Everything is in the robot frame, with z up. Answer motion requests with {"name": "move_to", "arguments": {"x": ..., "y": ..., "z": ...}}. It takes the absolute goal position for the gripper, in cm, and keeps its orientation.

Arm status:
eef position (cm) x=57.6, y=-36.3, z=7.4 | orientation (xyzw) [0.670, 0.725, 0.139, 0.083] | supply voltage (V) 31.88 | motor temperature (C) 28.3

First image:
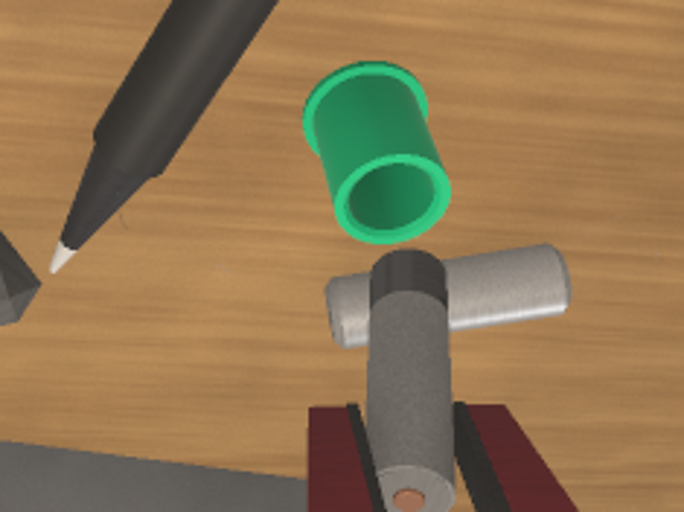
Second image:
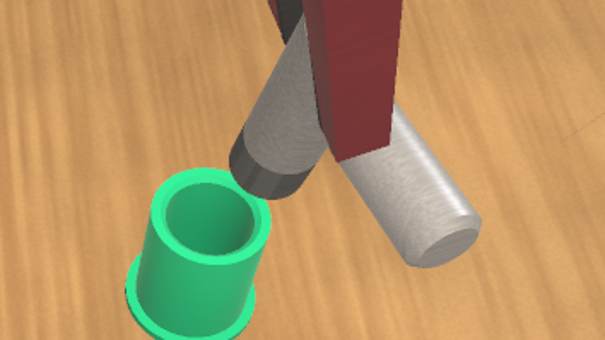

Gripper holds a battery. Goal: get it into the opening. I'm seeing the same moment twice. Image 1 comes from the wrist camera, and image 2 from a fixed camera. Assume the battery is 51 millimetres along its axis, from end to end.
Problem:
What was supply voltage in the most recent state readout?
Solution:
31.88 V
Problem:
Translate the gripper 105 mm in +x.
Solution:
{"name": "move_to", "arguments": {"x": 68.1, "y": -36.3, "z": 7.4}}
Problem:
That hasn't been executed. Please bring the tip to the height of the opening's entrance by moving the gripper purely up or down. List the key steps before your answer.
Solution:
Now at x=57.6, y=-36.3, z=7.4
Move by x=0.0, y=0.0, z=-1.1
x: 57.6 + 0.0 = 57.6
y: -36.3 + 0.0 = -36.3
z: 7.4 - 1.1 = 6.3
So: {"name": "move_to", "arguments": {"x": 57.6, "y": -36.3, "z": 6.3}}
